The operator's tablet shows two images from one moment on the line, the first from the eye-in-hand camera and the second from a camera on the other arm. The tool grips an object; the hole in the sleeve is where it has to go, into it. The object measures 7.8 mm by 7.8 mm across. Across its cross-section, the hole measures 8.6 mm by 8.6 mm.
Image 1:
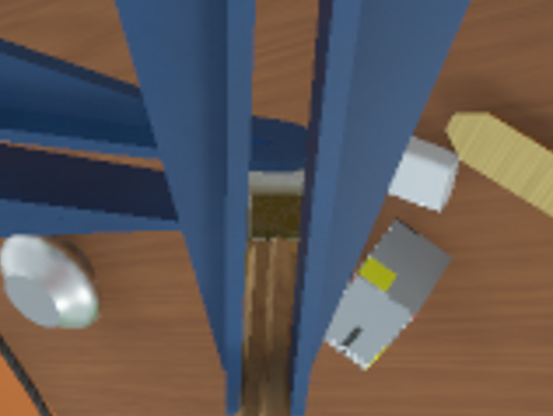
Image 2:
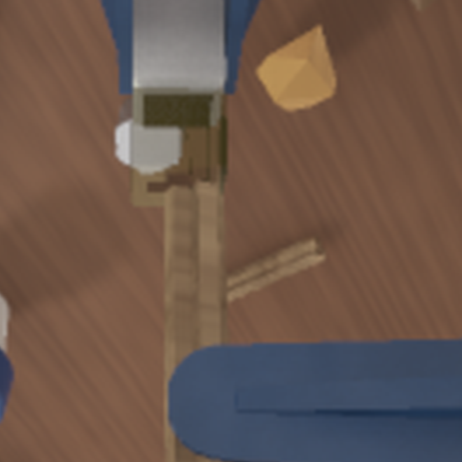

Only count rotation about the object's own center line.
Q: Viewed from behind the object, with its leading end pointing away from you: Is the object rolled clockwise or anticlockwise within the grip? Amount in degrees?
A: 24° clockwise

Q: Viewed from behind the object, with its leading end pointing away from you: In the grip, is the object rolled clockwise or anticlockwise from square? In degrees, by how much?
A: 24° clockwise

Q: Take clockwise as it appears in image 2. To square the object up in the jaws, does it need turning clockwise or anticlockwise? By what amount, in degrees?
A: 24° anticlockwise

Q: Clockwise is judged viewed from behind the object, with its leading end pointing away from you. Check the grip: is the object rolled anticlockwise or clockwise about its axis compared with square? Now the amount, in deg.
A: 24° clockwise
